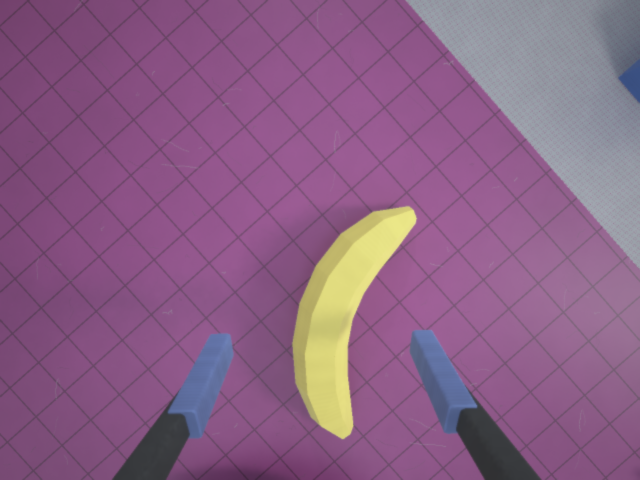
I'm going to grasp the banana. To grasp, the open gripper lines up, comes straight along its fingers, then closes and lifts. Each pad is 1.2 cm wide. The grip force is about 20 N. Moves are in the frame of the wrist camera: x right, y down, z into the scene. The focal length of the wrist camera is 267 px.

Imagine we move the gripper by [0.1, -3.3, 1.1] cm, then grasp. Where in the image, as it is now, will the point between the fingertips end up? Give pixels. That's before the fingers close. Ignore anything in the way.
[322, 276]

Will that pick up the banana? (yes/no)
no

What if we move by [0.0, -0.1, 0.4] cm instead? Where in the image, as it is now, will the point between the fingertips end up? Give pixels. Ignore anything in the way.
[321, 338]

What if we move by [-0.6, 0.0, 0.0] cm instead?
[309, 343]
